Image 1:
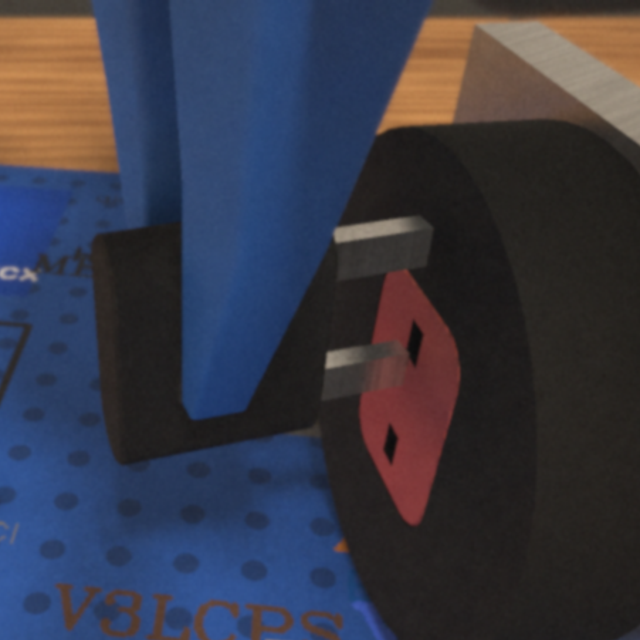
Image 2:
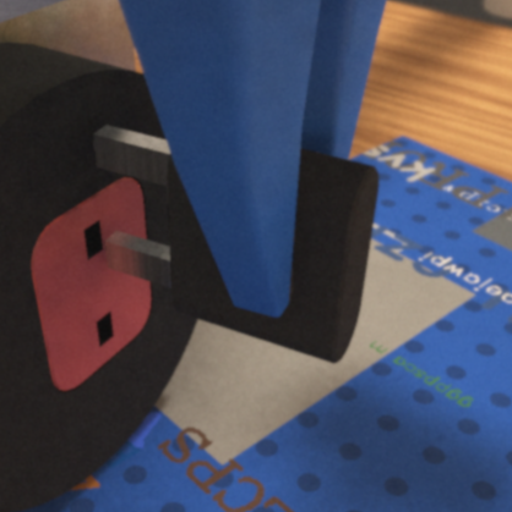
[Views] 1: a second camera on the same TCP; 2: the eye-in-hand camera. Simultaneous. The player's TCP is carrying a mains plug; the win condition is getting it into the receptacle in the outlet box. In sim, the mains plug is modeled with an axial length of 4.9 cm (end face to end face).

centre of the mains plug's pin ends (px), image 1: (413, 304)
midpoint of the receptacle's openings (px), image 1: (401, 396)
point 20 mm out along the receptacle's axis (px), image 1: (288, 406)
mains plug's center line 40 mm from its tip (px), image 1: (165, 347)
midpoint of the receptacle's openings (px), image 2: (99, 286)
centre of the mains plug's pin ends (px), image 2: (104, 199)
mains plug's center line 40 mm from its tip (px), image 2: (306, 257)
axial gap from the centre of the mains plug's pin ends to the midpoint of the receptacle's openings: 2.5 mm
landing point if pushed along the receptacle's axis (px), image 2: (94, 195)
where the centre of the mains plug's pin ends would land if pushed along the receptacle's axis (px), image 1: (429, 303)

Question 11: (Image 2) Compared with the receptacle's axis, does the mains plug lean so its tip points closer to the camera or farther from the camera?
closer

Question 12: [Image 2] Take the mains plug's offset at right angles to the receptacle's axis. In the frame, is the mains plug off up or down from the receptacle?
up

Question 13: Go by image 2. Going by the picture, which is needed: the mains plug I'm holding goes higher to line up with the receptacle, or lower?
lower

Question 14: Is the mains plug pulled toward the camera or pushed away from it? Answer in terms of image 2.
pulled

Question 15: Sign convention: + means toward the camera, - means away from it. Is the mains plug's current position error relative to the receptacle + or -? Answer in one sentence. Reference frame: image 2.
The error is +.

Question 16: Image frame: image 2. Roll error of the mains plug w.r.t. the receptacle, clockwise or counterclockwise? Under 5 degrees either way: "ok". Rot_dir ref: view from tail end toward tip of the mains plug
ok

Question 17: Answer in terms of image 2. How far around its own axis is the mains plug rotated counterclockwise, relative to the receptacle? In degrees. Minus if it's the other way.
1

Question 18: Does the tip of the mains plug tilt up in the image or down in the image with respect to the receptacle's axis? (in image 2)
down

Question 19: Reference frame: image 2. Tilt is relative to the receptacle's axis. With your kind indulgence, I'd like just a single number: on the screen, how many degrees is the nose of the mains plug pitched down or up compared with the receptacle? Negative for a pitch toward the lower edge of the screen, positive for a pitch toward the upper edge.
-3°

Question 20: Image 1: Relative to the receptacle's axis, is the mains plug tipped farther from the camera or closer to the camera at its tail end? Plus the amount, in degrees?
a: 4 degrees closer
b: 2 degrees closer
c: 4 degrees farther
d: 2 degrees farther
a

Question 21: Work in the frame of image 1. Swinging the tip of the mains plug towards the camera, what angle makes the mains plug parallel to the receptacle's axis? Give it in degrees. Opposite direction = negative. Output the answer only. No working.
4

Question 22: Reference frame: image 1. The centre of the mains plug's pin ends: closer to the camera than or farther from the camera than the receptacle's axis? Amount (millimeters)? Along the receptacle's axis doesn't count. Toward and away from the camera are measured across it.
closer, 13.4 mm
